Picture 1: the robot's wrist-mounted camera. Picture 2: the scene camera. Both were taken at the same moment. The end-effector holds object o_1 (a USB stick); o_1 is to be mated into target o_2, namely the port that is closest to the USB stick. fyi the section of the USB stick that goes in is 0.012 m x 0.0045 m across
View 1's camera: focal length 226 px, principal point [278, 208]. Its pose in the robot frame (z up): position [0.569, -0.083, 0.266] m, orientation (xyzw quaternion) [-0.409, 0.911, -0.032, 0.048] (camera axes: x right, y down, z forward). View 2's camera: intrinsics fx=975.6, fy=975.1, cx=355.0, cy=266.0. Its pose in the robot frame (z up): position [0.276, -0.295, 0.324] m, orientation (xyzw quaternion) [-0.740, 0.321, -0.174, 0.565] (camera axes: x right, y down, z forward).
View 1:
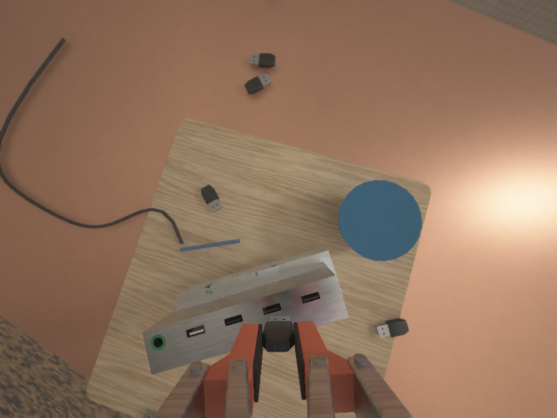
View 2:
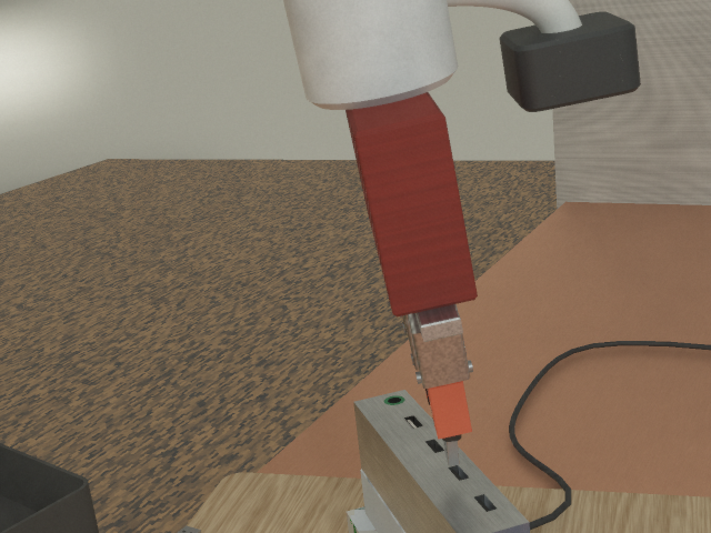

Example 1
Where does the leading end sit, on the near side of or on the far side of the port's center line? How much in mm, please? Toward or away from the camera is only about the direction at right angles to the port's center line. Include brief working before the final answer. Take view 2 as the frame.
View 2: leading end at [451, 458], port at [458, 472]
View 1: leading end at [279, 319], port at [271, 309]
Let g be the gap along the axis, d the offset away from view 2's camera, and s the offset to the right in view 2
s ≈ -2.3 mm
In view 2 it looks 6.0 mm out along the axis: 0.87 g + 0.5 d = 6.0
In view 1 it looks 6.4 mm across the axis (right is positive): -0.98 d - 0.19 s = 6.4
Solving: g = 10.4 mm, d = -6.1 mm
Answer: near side, 6.1 mm
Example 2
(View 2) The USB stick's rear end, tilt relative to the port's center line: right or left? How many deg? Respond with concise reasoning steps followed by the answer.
Leading end at [451, 458]
10 mm back along its center line: [450, 436]
If it were straight, that would be at [450, 436]
The difference has a component of 0.2 px right
At about 2.44 px/mm, that's 0.2 / 2.44 = 0.1 mm
Its rear end leans asin(0.1 / 10) = 1° that way, so its leading end points left
Answer: right, 1°
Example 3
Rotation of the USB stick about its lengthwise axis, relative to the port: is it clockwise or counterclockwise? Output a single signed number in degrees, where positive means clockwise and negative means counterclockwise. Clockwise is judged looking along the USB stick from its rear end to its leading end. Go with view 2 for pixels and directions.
15
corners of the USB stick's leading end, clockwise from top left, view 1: [269, 316], [289, 315], [289, 323], [270, 323]
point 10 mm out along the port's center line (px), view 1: [270, 314]
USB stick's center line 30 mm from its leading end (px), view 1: [277, 343]
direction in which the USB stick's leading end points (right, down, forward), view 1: [0.04, 0.10, 0.99]
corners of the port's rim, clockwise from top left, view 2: [447, 467], [457, 464], [469, 477], [459, 480]
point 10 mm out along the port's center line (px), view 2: [456, 451]
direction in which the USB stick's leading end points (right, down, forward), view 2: [0.10, 0.94, 0.32]
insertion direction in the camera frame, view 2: [0.11, 0.95, 0.30]
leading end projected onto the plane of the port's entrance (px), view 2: [453, 480]
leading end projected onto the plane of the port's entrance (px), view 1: [280, 313]
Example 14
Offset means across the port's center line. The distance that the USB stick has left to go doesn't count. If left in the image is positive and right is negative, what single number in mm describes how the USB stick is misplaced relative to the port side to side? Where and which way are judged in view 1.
-6.3 mm
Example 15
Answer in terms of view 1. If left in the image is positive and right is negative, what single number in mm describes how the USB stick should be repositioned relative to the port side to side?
+6.3 mm
